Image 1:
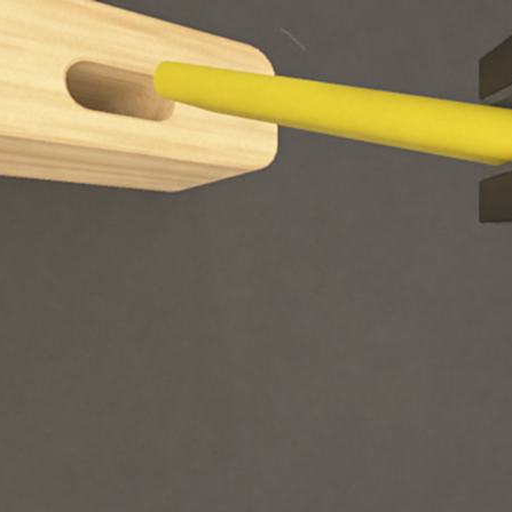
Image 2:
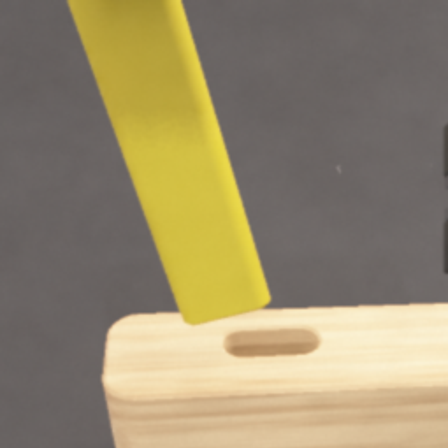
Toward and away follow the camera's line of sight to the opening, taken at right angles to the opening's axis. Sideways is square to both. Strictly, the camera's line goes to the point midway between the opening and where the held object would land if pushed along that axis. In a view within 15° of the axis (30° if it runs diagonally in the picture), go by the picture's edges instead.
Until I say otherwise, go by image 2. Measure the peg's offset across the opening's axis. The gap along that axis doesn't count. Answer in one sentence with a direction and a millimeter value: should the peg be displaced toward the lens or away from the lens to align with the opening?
It should be displaced 1.1 mm away from the lens.
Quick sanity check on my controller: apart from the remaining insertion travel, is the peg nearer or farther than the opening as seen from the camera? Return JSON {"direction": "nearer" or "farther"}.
{"direction": "nearer"}
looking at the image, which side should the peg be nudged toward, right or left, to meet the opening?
right
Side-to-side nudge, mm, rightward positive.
12.0 mm
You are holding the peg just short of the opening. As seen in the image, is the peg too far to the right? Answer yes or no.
No
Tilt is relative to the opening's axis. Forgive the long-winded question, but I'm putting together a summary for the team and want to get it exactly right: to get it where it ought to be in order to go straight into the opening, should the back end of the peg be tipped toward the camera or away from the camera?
Toward
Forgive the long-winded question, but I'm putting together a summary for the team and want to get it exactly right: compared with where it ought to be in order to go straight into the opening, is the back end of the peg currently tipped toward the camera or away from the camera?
Away
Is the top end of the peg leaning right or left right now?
Left
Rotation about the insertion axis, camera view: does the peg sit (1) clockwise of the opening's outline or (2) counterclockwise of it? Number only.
1
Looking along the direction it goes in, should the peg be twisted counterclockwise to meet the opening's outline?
Yes.
